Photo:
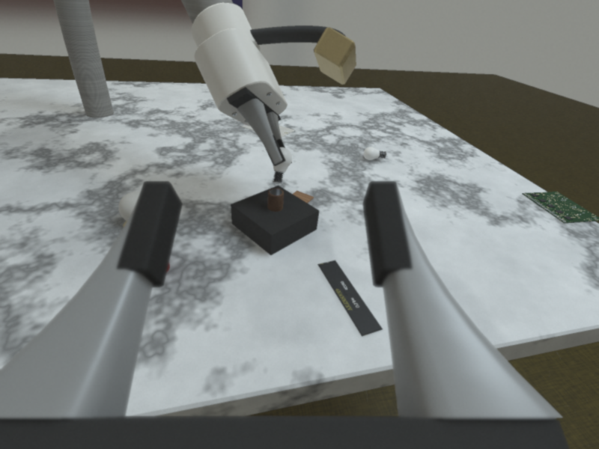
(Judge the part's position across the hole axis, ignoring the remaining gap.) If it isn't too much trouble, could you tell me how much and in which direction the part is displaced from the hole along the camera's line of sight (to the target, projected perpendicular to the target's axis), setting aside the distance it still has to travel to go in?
3.6 mm away from the camera

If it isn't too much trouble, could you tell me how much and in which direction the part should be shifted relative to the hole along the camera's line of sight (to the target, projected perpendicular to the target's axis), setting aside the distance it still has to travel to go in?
3.6 mm toward the camera

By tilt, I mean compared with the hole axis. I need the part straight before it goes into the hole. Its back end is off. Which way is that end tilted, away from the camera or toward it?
Away from the camera.

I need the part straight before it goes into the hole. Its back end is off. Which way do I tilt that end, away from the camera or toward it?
Toward the camera.

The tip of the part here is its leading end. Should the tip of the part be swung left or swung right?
It should be swung right.

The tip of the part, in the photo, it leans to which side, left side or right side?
left

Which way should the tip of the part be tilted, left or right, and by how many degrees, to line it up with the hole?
Right, 8 degrees
